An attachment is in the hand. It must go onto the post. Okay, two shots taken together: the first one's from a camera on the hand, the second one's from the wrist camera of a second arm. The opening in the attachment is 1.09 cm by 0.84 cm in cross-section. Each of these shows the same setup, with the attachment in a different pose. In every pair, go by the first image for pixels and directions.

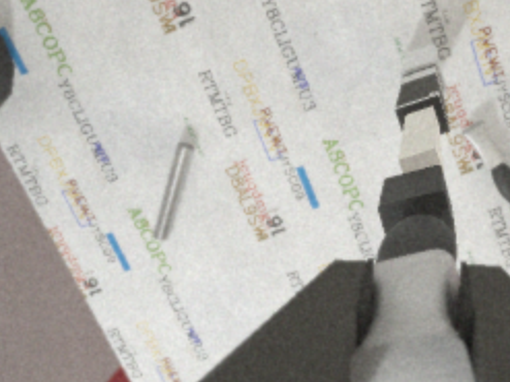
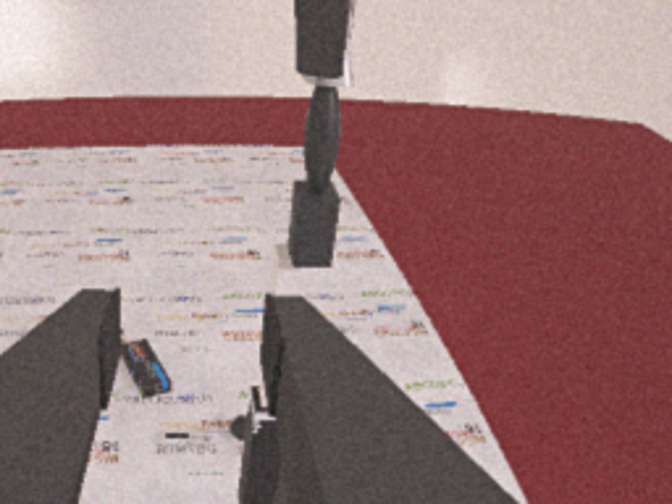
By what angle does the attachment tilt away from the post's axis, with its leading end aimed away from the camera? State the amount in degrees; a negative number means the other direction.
0
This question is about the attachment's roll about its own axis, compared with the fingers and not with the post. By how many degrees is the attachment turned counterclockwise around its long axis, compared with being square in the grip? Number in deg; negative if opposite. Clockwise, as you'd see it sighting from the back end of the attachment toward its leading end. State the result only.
16
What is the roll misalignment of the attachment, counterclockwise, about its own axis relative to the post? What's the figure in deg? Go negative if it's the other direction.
-4
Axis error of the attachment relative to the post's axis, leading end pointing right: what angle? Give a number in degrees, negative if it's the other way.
0

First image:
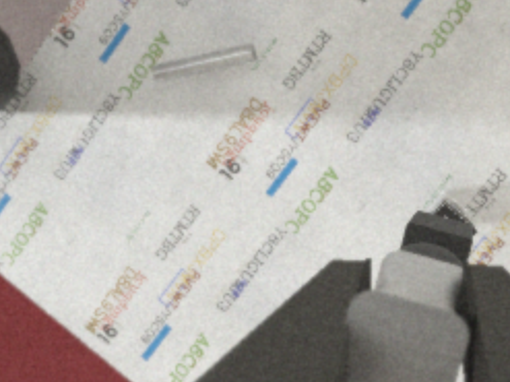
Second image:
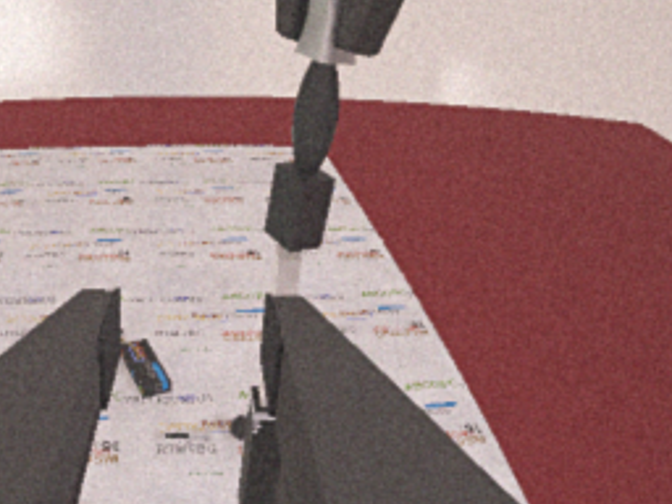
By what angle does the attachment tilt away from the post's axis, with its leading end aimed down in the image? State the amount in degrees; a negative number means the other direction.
-4
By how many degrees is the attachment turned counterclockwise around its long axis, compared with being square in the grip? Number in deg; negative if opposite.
-13
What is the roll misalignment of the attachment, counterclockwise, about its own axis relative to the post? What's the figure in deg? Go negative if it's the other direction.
24
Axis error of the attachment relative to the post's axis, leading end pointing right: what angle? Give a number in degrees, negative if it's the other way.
3

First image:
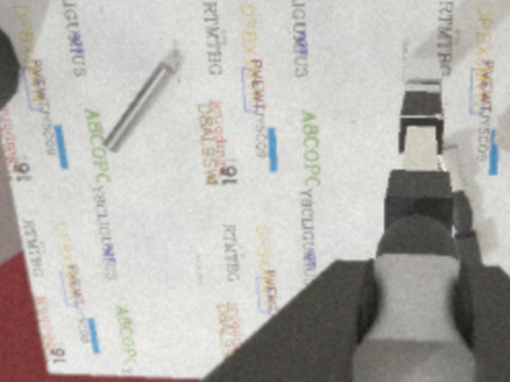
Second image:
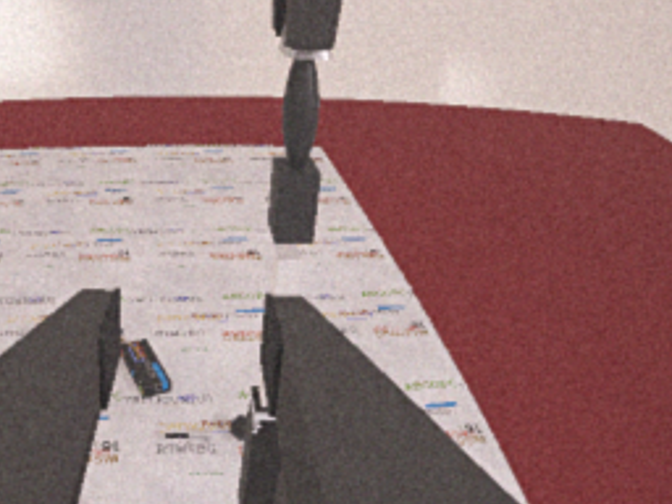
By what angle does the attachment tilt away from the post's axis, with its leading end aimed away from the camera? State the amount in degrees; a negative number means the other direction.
0
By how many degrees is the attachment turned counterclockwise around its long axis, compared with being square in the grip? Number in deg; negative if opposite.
0
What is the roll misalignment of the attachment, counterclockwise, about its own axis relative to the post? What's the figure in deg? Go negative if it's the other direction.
0
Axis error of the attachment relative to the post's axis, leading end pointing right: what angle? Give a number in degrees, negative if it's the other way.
0

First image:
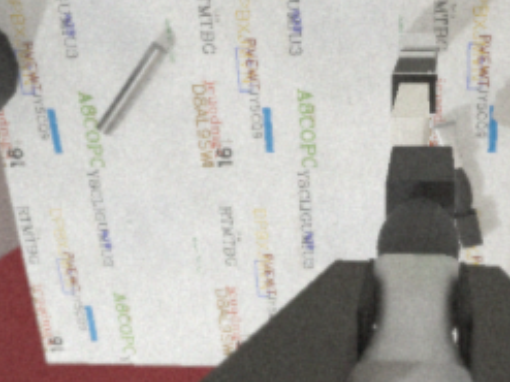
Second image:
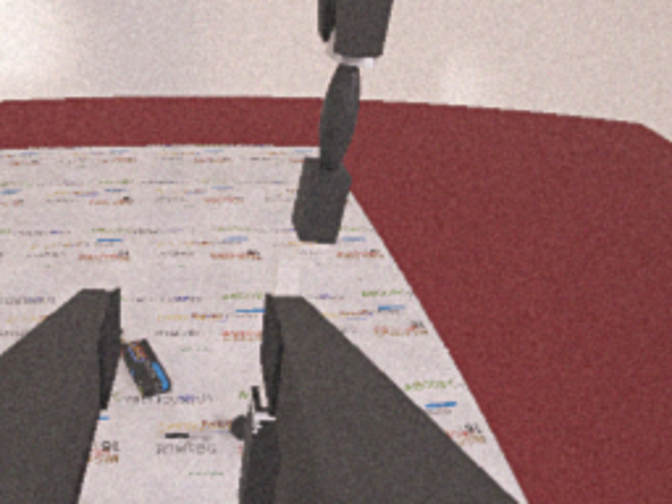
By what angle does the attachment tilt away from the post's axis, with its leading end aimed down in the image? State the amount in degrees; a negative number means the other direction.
-6
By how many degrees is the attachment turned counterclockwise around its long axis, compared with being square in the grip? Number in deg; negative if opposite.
1
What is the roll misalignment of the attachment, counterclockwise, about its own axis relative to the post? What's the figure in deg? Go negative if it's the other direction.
0
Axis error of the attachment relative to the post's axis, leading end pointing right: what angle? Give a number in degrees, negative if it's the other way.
1

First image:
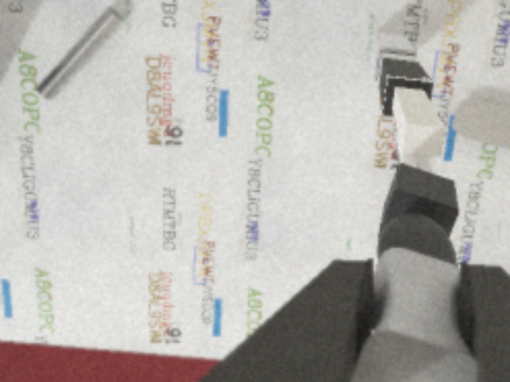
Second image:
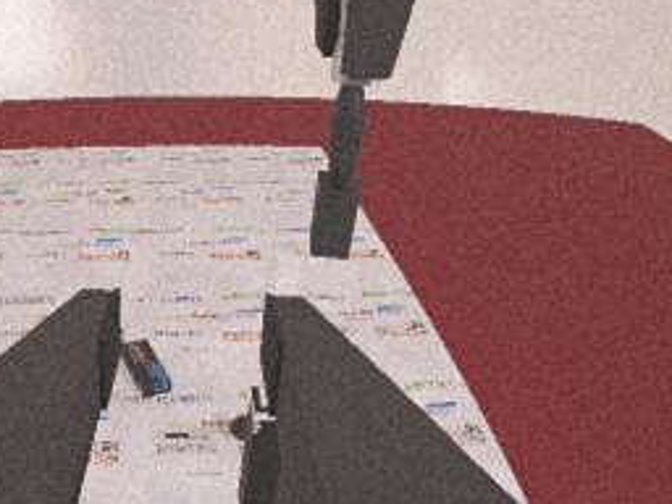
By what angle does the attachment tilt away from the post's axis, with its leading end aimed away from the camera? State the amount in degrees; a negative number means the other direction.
2
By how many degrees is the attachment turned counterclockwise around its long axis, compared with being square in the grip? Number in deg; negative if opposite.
-18
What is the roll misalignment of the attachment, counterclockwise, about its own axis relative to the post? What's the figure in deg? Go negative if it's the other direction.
-11
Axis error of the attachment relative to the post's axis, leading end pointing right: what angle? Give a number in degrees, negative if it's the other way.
5

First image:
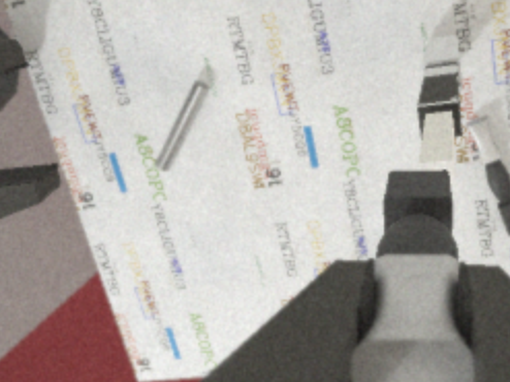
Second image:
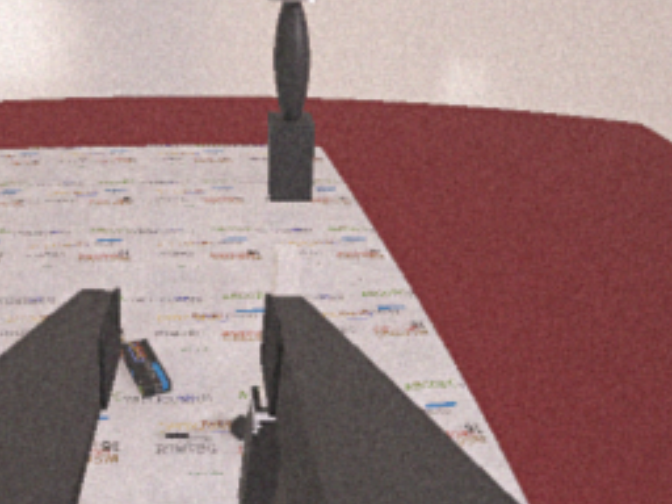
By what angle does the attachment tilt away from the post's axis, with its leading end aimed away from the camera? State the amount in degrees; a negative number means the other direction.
3
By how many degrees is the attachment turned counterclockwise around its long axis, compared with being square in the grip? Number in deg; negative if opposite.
3
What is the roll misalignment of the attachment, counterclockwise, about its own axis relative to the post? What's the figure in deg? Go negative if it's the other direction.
-6
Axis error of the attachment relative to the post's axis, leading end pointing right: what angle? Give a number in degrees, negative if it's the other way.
-2
